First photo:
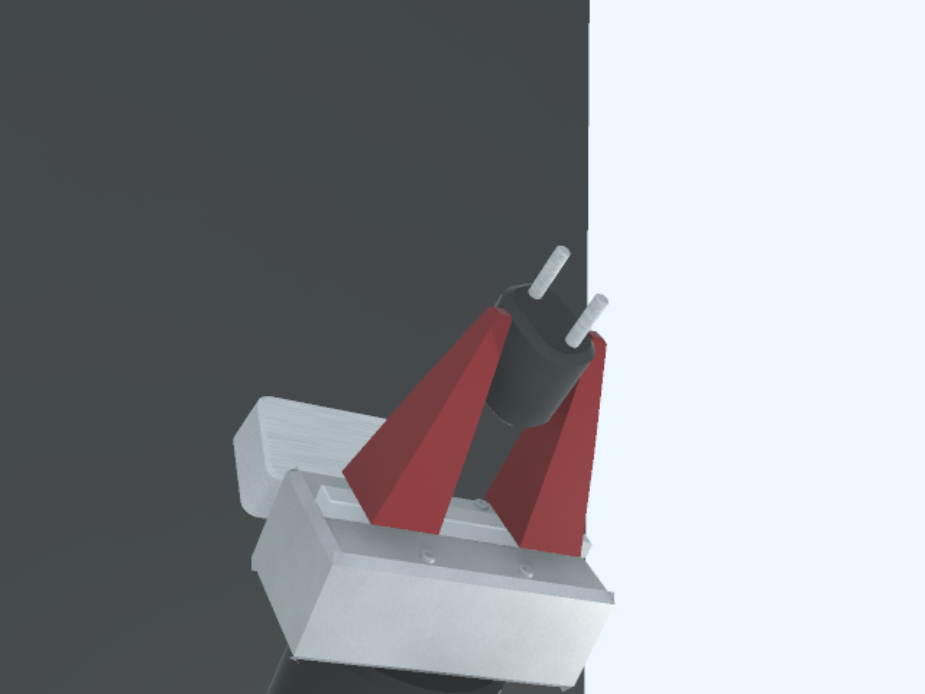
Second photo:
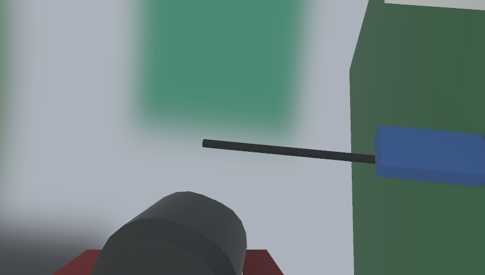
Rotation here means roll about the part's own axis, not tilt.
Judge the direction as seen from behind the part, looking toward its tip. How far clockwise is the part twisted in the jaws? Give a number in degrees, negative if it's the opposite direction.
23
